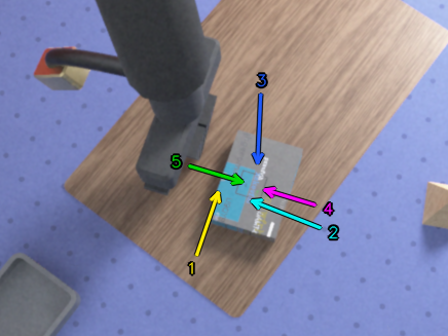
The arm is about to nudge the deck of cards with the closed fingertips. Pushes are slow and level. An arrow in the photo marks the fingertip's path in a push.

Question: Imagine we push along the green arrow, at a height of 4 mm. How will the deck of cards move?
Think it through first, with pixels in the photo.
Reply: The push goes from [189, 166] to [241, 181].
In the photo, it goes mostly right.
The center of mass is at [256, 185].
The push's line passes through the center of mass.
Pushing right, through the center of mass, slides it with almost no turn.
Answer: It slides along with almost no turn.
